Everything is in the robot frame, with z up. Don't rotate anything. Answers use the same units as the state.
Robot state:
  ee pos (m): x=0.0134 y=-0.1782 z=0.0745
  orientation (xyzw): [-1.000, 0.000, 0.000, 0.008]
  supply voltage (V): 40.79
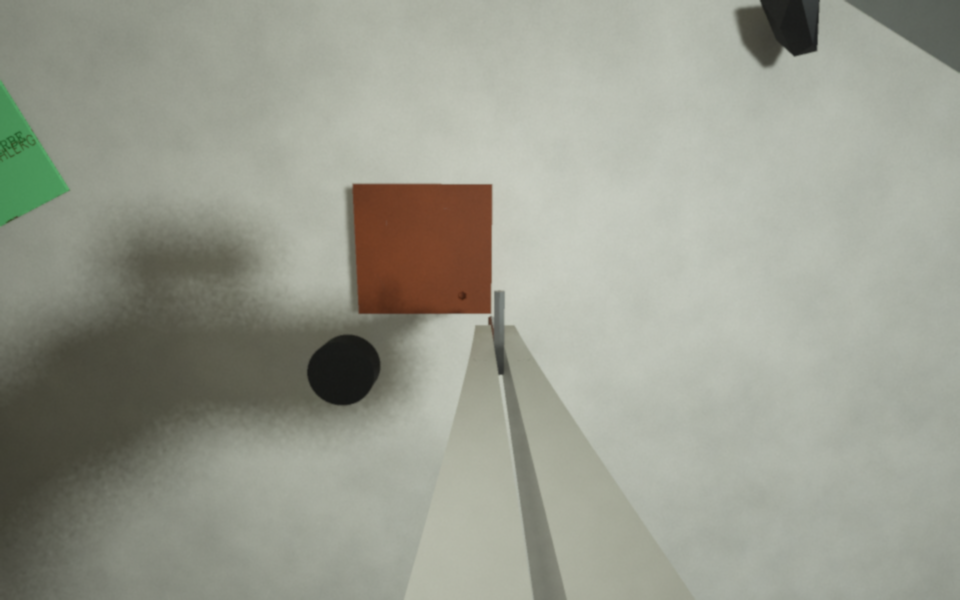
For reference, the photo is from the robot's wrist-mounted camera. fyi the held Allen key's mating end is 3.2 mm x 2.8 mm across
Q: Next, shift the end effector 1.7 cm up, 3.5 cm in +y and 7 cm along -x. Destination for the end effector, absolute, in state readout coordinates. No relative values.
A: x=-0.0566 y=-0.1432 z=0.0915
